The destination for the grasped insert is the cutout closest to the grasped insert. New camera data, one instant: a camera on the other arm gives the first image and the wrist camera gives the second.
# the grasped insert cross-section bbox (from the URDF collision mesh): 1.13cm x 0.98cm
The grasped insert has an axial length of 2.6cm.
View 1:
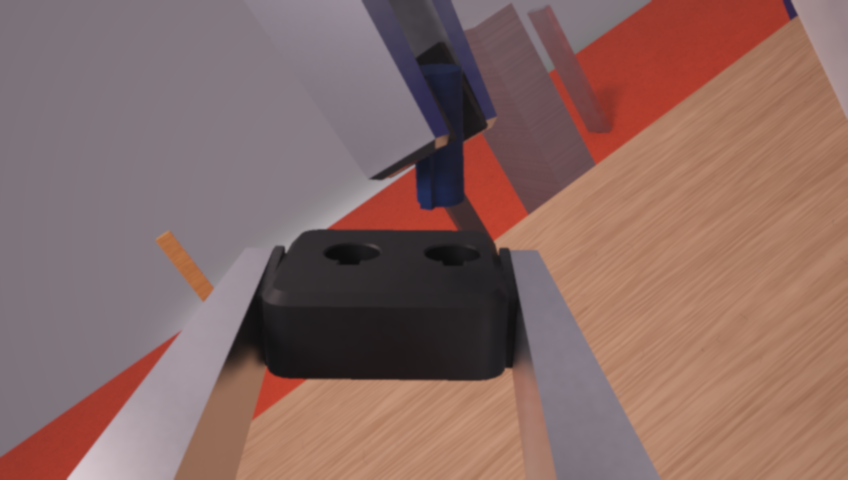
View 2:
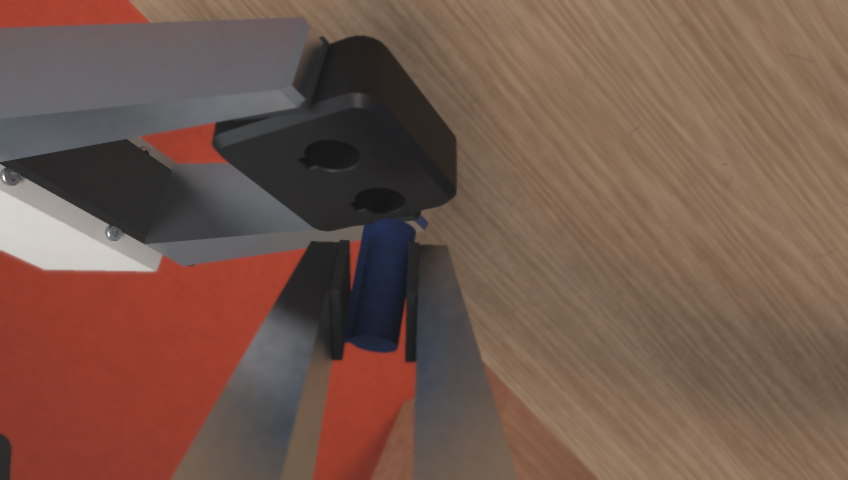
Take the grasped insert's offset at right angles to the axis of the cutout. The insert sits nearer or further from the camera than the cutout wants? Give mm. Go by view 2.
Nearer, 4.8 mm.

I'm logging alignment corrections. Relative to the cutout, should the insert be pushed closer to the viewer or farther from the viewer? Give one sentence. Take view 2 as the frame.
It should be pushed farther from the viewer.

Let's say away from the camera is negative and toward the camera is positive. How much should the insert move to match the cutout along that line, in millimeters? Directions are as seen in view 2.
-4.8 mm

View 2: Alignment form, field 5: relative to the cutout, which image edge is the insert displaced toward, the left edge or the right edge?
Right edge

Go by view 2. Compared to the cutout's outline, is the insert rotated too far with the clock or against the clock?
with

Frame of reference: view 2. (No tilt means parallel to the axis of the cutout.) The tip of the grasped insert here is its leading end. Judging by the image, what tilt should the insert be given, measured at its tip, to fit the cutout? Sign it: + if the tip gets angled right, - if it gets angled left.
-7°

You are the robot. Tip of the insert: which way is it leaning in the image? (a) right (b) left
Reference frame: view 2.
a

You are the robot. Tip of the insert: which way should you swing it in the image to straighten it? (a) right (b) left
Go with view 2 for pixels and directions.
b
